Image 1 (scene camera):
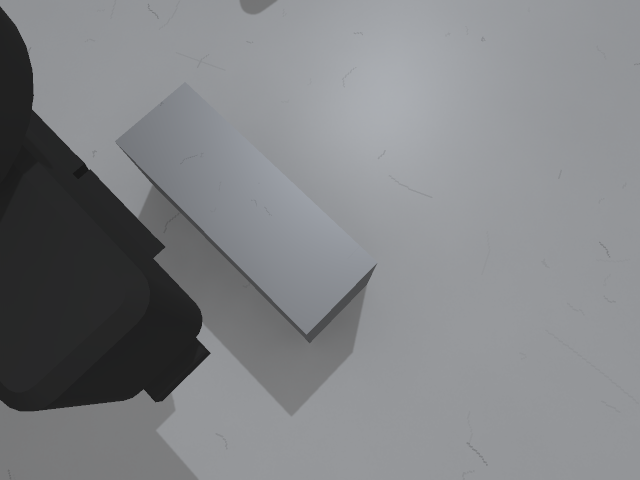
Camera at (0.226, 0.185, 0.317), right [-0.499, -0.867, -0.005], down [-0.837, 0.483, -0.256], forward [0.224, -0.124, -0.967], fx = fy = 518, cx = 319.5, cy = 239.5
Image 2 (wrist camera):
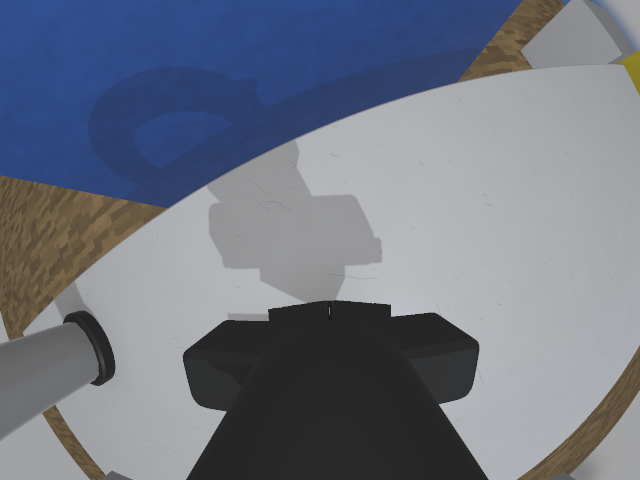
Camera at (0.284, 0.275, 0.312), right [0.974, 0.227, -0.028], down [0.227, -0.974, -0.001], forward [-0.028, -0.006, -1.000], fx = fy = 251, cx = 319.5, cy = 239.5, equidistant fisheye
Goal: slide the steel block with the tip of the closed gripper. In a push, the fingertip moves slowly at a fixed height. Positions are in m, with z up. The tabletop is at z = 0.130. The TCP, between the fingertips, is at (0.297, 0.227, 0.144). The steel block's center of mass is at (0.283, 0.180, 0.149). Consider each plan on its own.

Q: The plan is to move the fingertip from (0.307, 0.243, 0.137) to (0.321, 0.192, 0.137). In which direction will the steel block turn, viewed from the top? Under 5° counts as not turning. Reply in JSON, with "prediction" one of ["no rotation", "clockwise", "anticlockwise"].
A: {"prediction": "clockwise"}

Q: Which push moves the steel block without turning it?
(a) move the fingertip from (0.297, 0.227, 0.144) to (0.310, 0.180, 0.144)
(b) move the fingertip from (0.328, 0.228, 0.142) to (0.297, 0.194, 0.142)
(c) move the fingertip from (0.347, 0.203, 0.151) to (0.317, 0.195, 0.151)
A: (c)
